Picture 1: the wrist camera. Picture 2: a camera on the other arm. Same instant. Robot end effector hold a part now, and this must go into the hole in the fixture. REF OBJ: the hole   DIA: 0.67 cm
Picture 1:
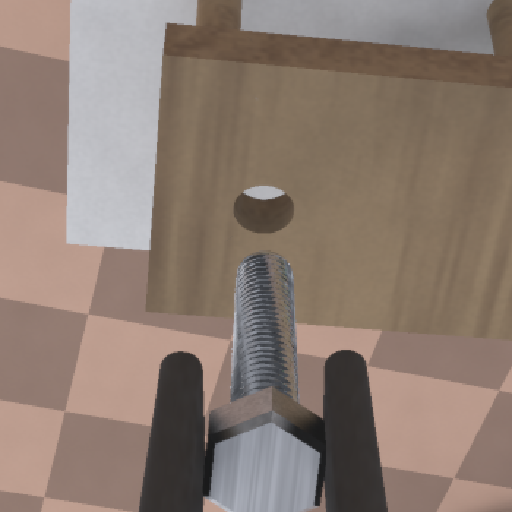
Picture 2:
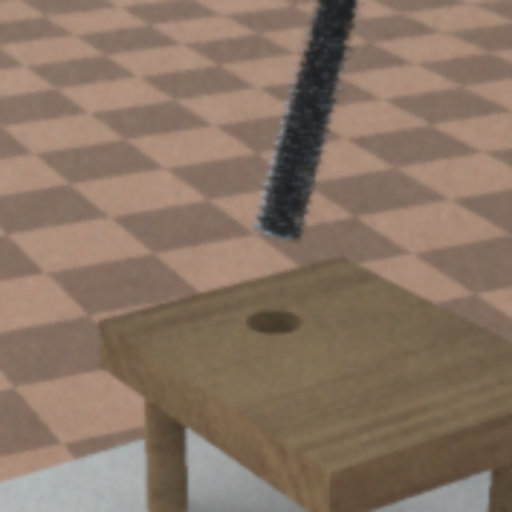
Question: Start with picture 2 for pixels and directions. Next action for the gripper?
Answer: Swing the part's back end 14° left and 12° to the near side, pivoting on its leading end. Then slide it straight in.
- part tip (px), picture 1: (264, 275)
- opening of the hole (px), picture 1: (263, 210)
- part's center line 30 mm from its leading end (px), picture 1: (264, 417)
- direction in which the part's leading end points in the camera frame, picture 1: [-0.03, -0.38, 0.93]
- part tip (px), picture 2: (276, 234)
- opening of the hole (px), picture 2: (274, 322)
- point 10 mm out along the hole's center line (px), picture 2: (275, 240)
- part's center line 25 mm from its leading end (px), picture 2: (335, 13)
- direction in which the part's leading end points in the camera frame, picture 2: [-0.23, 0.93, 0.28]
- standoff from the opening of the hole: 10.8 mm
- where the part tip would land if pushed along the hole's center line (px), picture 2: (275, 322)
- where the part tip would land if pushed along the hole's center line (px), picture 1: (265, 210)
